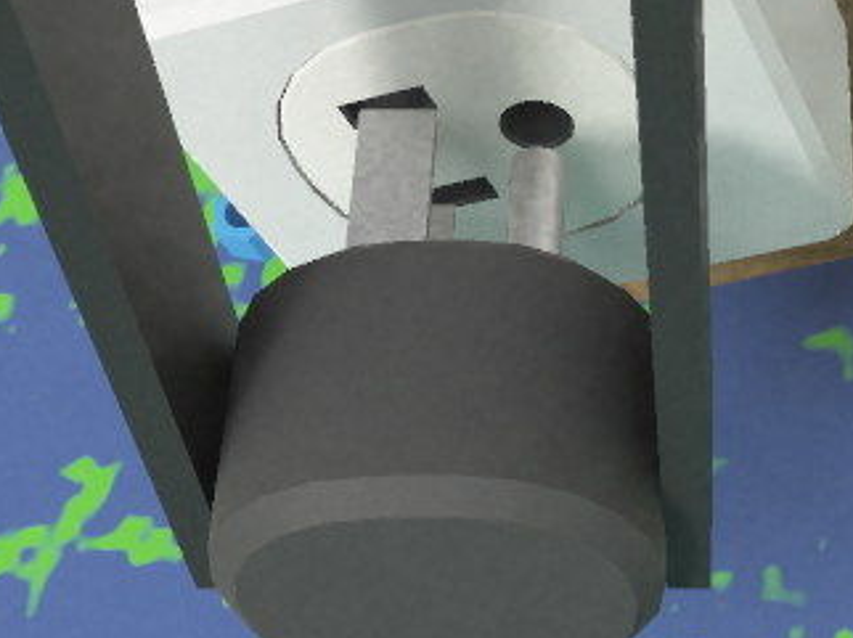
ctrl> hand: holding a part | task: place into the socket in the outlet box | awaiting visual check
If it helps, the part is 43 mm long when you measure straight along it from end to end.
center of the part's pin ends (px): (469, 161)
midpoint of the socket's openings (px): (474, 140)
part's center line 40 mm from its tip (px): (440, 571)
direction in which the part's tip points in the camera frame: [-0.01, -0.85, 0.52]
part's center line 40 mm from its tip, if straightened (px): (440, 571)
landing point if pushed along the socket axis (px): (471, 134)
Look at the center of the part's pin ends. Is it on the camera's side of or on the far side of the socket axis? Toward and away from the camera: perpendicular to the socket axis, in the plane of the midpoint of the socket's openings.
camera's side
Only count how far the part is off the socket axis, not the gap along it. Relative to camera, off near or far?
Near
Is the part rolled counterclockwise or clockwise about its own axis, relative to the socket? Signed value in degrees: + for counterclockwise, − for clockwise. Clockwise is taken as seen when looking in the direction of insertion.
-19
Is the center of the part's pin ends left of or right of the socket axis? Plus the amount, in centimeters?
left, 0.03 cm
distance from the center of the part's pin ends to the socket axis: 0.09 cm
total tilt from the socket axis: 0°
